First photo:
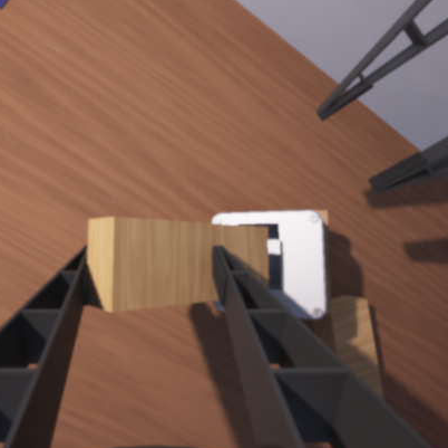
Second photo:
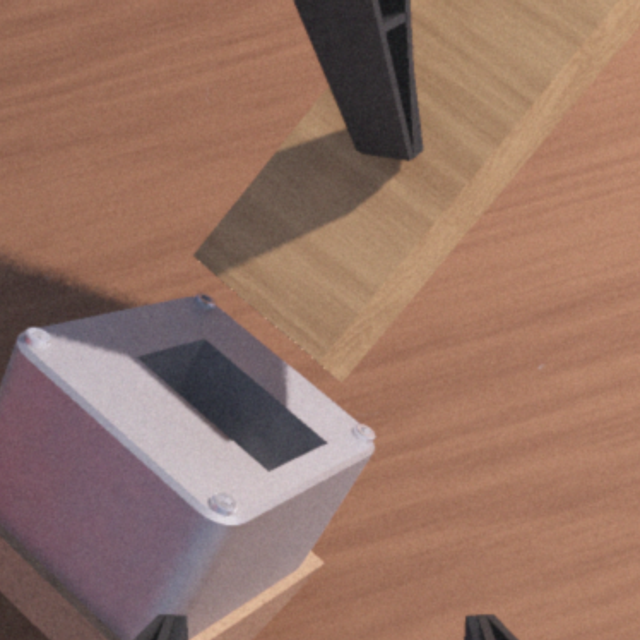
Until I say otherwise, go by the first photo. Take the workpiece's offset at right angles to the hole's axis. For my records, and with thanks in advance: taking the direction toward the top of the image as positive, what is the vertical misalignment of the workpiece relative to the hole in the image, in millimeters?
-2 mm
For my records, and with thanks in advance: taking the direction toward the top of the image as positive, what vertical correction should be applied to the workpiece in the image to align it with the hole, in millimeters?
+2 mm
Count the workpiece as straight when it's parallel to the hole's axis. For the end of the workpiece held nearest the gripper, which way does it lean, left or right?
left
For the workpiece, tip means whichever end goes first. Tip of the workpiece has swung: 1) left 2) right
2
